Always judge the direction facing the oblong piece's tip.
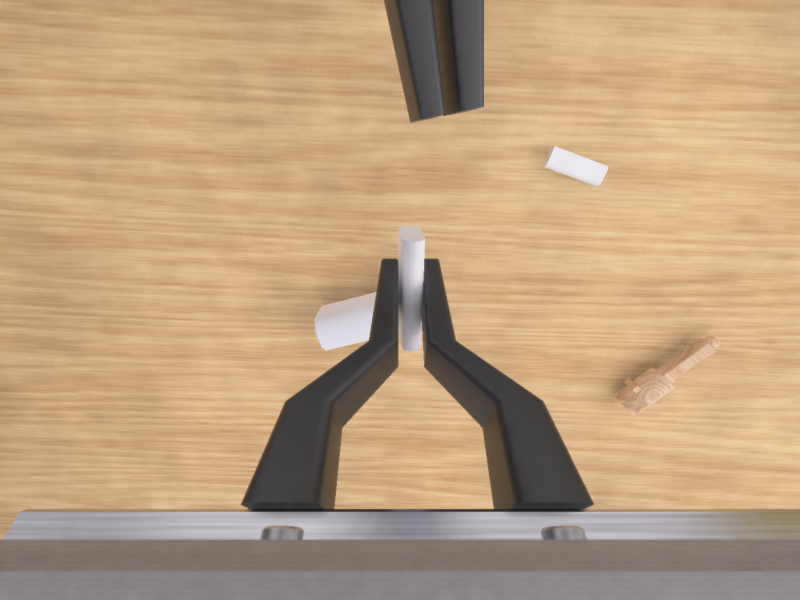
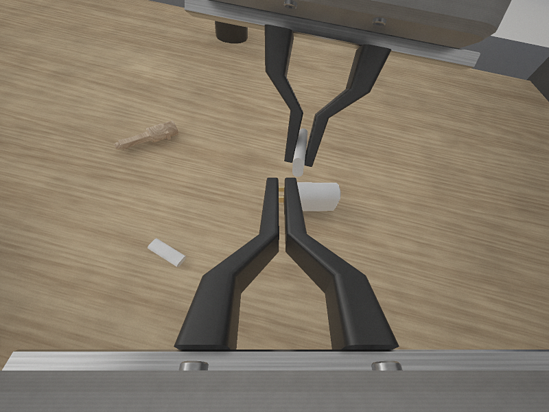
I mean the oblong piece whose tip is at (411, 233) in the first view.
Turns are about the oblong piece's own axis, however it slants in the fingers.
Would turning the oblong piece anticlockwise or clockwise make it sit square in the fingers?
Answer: Clockwise
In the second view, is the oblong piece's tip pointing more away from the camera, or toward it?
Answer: Toward
